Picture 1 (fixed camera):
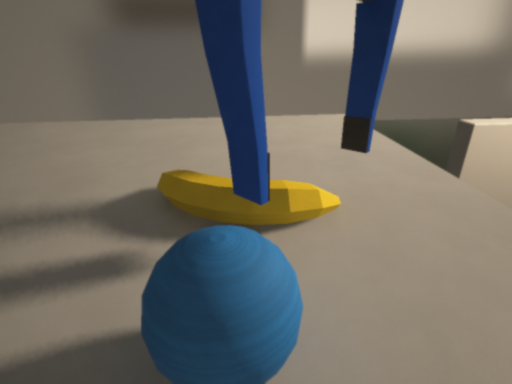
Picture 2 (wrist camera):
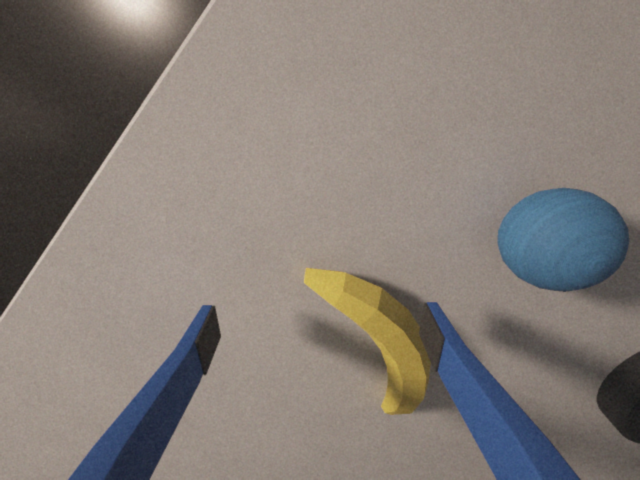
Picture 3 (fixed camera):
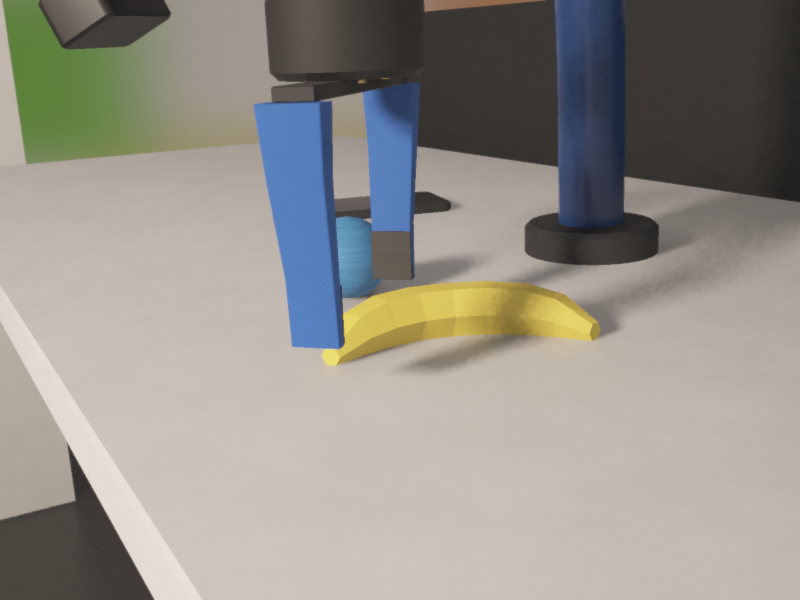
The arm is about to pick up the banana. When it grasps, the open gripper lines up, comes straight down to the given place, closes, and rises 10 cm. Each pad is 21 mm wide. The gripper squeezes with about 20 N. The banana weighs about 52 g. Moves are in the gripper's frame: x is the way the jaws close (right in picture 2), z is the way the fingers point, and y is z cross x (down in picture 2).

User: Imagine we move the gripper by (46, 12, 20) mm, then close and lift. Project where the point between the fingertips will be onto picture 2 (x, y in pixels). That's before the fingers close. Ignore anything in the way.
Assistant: (396, 312)

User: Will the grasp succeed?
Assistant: Yes
